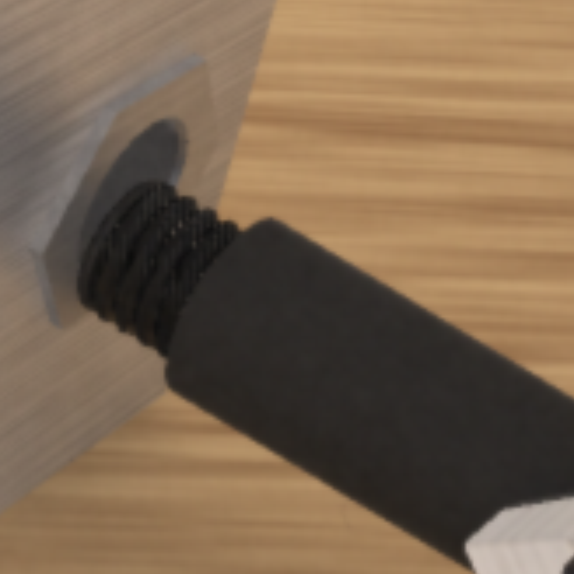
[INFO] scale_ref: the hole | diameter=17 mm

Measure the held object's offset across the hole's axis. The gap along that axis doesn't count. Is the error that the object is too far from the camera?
Yes
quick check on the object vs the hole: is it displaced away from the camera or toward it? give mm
away from the camera, 3 mm
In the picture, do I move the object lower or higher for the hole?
Move it higher in the picture.
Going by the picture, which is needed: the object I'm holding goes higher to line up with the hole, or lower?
higher
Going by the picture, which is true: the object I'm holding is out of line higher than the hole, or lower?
lower
